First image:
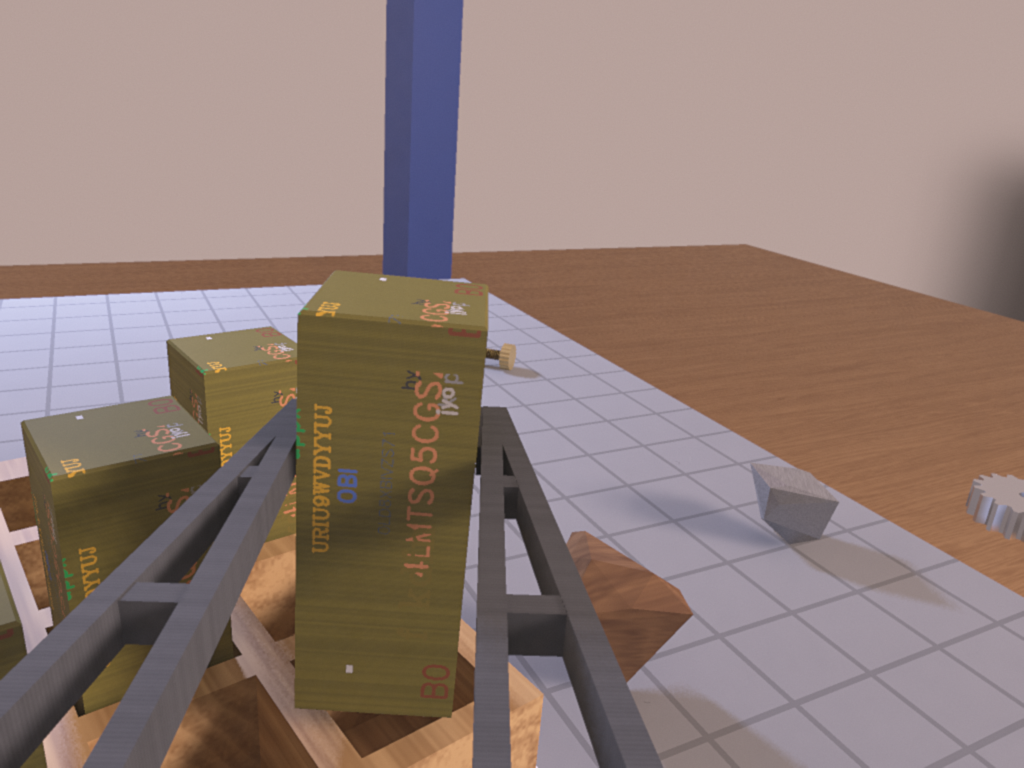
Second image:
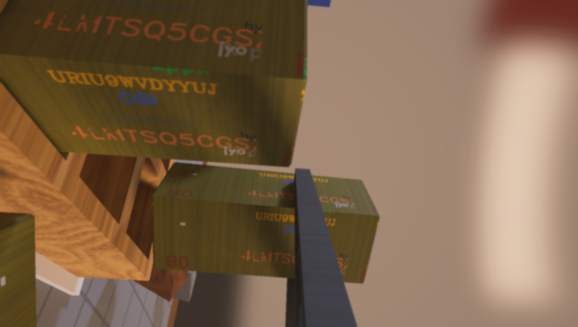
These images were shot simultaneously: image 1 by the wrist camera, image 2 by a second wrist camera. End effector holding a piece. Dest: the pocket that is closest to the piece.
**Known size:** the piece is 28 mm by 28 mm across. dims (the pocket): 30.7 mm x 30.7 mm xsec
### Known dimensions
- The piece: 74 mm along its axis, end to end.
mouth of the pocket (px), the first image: (392, 675)
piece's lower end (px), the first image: (383, 662)
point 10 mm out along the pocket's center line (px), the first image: (393, 635)
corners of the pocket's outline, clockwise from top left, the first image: (289, 661), (416, 610), (497, 689), (361, 758)
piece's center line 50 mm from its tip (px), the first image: (396, 429)
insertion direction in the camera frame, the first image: [-0.07, 0.93, 0.35]
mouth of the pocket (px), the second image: (147, 207)
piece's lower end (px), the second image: (163, 212)
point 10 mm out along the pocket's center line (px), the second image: (175, 209)
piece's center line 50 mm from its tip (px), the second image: (300, 223)
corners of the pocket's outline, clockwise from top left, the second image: (147, 151), (164, 189), (148, 260), (125, 232)
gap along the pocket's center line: 7 mm
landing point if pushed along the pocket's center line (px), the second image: (143, 210)
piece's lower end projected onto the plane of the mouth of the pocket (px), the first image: (382, 691)
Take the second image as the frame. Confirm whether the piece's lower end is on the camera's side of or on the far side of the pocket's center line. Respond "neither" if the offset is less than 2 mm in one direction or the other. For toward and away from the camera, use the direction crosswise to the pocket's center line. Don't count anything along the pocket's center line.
camera's side
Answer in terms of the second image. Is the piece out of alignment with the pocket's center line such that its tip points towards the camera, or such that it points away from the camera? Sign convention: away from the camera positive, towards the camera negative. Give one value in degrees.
-1
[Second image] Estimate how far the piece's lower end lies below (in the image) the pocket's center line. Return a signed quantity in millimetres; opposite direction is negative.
1
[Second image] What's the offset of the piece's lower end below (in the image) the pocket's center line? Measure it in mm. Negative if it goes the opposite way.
1
